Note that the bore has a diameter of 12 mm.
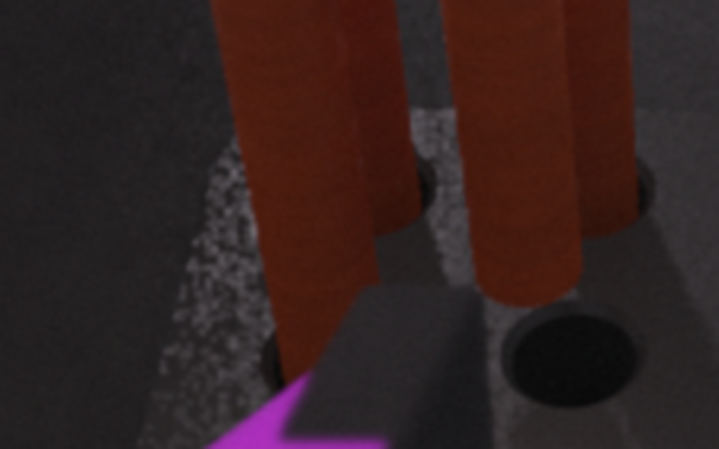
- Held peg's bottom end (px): (528, 268)
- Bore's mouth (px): (573, 352)
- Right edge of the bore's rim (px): (636, 346)
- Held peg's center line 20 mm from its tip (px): (512, 110)
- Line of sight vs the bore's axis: 42.0 degrees
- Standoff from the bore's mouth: 10.1 mm
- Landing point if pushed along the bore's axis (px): (535, 341)
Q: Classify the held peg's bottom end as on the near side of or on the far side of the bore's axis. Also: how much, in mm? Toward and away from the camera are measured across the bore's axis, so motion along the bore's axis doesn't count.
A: Far side, 2.0 mm
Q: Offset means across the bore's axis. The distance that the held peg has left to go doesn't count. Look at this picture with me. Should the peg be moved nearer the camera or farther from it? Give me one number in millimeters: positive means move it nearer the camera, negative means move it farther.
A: +2.0 mm
